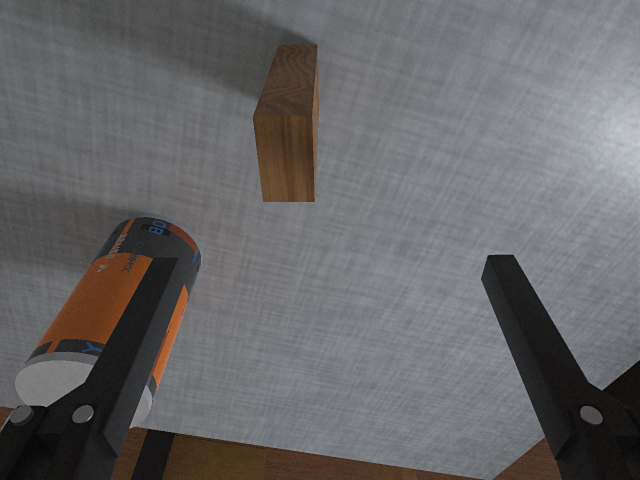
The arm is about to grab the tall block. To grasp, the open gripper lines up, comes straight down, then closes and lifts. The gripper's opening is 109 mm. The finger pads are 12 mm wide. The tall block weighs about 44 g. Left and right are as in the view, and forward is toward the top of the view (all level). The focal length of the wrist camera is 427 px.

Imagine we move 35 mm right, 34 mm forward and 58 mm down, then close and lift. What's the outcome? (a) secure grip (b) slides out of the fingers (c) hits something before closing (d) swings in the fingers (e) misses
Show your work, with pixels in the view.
Open fingertips: [285, 118] and [547, 113]
Their height above the table: 70 mm
Way in: a finger hits the tall block at [279, 162].
Answer: c

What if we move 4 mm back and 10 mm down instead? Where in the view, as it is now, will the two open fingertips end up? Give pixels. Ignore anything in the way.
[191, 259] and [474, 256]

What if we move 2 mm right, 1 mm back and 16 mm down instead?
[198, 244] and [475, 241]

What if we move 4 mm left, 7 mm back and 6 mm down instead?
[179, 272] and [465, 270]

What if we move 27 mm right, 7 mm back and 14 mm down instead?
[263, 259] and [539, 257]
